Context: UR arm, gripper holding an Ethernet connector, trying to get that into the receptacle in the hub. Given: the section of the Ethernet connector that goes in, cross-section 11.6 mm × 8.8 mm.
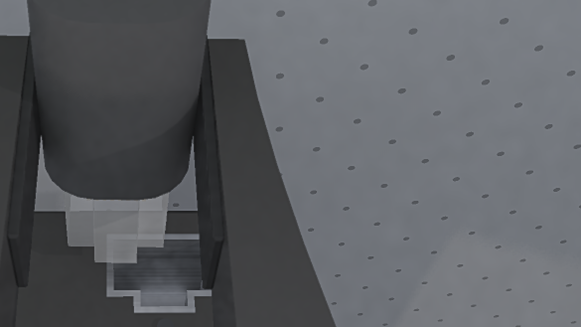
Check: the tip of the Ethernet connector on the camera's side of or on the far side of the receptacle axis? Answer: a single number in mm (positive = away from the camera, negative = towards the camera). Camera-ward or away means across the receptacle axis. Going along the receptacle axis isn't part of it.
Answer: +2.9
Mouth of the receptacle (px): (162, 264)
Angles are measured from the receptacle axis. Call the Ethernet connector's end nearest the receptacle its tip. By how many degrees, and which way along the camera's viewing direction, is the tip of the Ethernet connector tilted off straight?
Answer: 2° away from the camera
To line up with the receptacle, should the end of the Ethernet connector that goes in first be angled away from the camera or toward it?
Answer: toward
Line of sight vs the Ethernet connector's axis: 32°
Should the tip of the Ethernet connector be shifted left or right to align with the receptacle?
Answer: Right
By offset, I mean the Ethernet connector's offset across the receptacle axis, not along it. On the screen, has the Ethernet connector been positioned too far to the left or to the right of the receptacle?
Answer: It has been positioned too far to the left.
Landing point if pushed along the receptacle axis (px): (115, 242)
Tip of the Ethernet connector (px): (115, 224)
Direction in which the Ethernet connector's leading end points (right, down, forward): [-0.02, 0.61, 0.79]
